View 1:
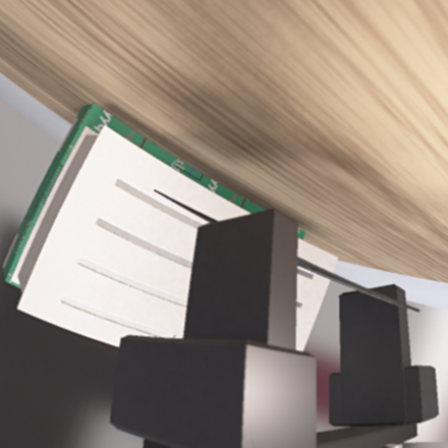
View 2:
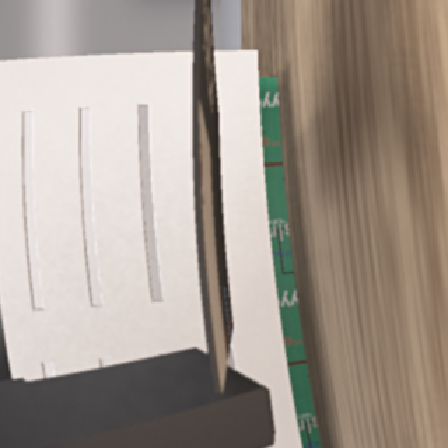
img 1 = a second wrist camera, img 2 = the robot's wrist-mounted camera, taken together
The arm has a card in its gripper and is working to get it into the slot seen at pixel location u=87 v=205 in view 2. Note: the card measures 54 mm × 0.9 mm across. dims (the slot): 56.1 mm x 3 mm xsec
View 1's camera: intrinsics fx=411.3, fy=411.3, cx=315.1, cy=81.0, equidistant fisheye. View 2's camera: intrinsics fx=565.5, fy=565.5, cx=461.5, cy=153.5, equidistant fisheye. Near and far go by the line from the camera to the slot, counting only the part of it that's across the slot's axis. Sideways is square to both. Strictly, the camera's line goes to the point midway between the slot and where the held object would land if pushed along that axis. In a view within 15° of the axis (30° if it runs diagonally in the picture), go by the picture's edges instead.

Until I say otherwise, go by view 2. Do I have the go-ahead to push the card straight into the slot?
Not yet. Swing the card's rear end 4.9 degrees to the right and 3.2 degrees toward the bottom of the picture, pivoting on its leading end. Move the card 39.3 mm to the left and 2.1 mm toward the top of the picture. Then guide it straight in.
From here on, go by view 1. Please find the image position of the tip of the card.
(209, 221)
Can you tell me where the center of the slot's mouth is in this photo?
(137, 285)
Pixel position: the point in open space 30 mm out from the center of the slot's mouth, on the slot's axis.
(166, 309)
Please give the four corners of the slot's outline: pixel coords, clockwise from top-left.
(80, 256), (190, 301), (187, 307), (77, 263)
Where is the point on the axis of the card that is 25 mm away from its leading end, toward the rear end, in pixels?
(239, 236)
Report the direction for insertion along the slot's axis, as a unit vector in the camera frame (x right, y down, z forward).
[-0.71, 0.11, 0.70]
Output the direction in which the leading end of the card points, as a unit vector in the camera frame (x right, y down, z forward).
[-0.63, 0.08, 0.77]
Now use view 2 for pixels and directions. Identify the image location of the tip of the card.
(222, 218)
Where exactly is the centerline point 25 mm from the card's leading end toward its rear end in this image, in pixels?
(218, 206)
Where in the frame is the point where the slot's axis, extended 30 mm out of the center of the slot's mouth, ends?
(64, 196)
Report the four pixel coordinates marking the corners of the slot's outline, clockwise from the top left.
(79, 107), (89, 106), (101, 305), (91, 306)
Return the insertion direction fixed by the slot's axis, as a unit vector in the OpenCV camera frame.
[-0.45, 0.15, 0.88]
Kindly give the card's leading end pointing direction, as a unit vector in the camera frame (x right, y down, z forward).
[-0.37, 0.21, 0.90]
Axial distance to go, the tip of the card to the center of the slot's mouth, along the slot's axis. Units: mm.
21.1 mm
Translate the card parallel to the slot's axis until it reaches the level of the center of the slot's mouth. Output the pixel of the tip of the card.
(218, 222)
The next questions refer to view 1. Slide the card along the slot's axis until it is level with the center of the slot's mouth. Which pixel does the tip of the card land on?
(185, 213)
